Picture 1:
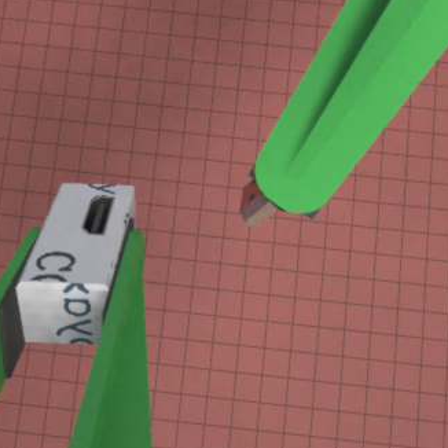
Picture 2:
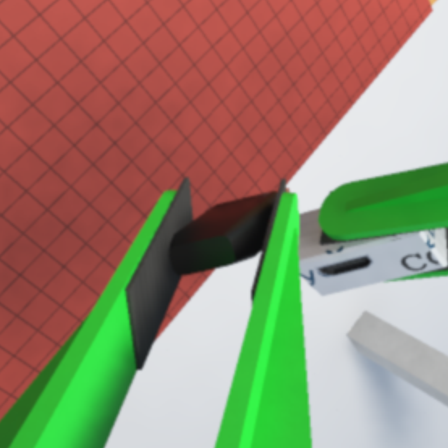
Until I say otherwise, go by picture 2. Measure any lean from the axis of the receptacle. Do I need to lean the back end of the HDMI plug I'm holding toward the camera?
No.
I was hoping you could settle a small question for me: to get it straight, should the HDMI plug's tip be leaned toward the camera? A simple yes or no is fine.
Yes
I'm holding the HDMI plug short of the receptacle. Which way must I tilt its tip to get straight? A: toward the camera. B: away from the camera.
A
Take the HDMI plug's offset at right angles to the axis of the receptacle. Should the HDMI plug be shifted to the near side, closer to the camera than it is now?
No
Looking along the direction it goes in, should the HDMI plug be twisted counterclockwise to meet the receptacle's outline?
Yes.
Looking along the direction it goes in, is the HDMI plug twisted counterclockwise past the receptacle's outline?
No.
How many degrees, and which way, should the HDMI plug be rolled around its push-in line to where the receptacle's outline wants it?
6° counterclockwise.
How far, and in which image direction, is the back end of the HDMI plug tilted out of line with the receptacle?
13° to the left
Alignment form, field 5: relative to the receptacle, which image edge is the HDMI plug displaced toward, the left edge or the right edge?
Left edge
